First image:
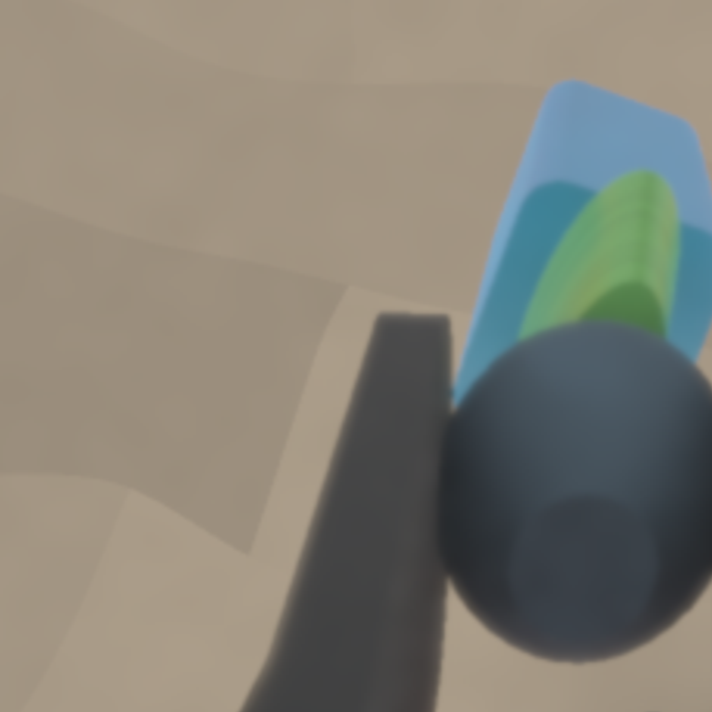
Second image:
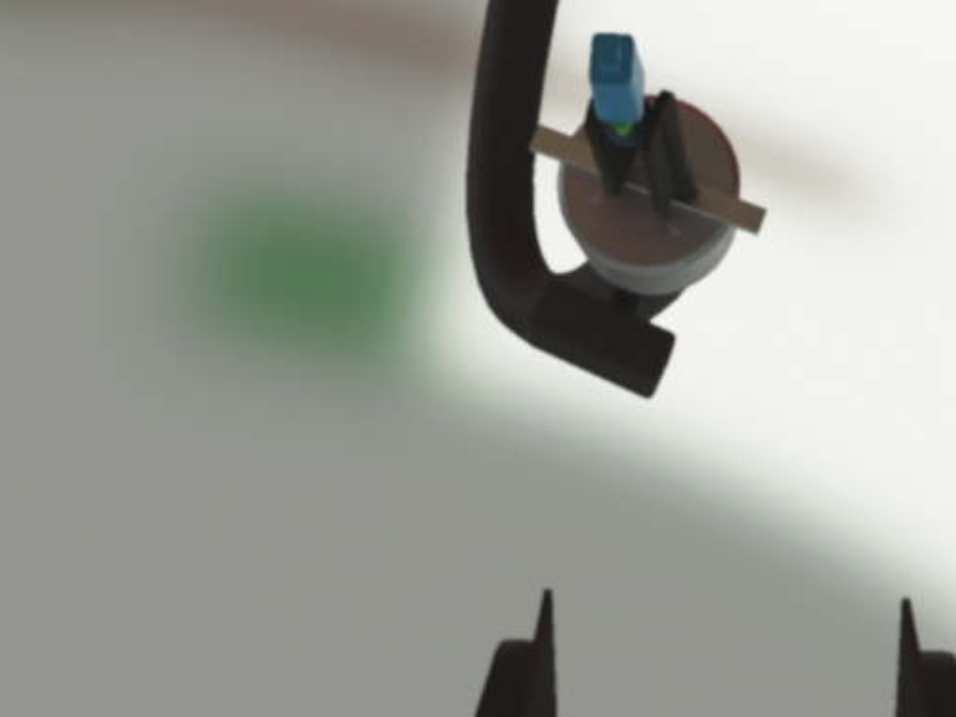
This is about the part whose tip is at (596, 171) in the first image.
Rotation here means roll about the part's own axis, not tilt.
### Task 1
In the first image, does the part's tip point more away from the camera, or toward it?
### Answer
away
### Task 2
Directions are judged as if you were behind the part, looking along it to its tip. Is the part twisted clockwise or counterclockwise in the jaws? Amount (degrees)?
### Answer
clockwise, 18.2 degrees
